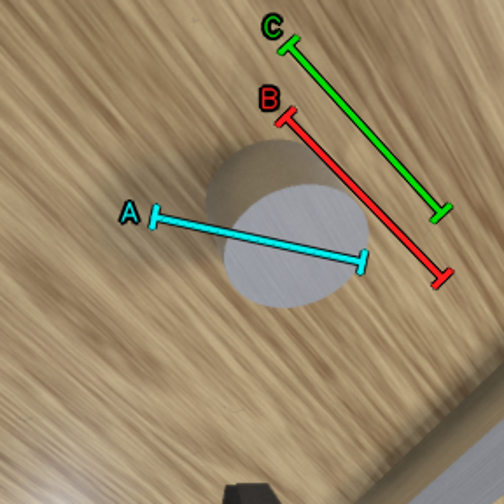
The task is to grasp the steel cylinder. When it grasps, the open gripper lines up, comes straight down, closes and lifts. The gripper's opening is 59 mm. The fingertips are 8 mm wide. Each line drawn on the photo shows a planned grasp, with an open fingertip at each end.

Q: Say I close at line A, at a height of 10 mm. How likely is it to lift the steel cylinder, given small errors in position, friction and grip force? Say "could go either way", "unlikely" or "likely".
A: likely
